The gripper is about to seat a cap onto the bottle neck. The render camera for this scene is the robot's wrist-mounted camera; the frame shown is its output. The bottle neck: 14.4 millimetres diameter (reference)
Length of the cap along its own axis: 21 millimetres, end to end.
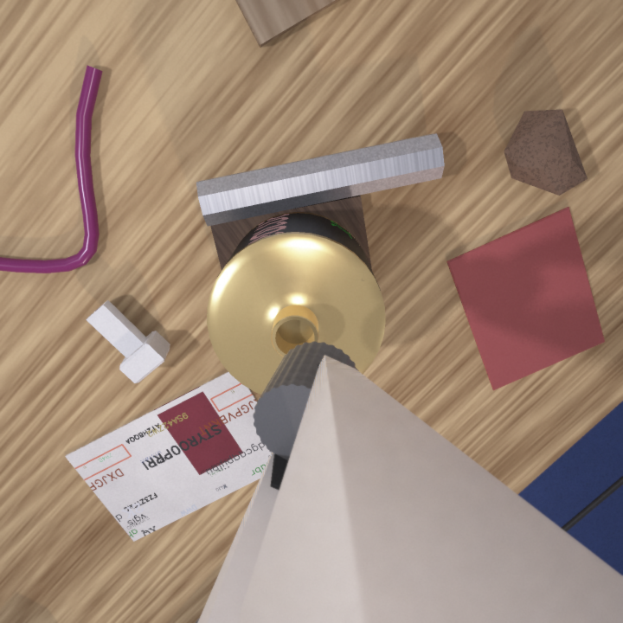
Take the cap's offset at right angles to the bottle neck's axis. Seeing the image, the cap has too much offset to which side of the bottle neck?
The right
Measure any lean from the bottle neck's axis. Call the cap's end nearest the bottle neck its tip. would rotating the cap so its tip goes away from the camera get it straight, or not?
yes
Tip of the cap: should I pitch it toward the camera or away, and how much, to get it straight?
Away, 5.2°
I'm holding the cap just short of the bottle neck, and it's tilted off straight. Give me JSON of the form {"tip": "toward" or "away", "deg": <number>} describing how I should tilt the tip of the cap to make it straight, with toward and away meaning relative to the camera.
{"tip": "away", "deg": 5.2}
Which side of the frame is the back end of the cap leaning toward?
Left
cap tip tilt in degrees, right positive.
13.3
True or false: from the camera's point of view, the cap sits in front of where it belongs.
False
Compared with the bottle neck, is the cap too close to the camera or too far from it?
Too far
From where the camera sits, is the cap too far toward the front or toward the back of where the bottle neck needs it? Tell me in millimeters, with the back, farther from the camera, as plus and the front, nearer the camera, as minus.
+2 mm
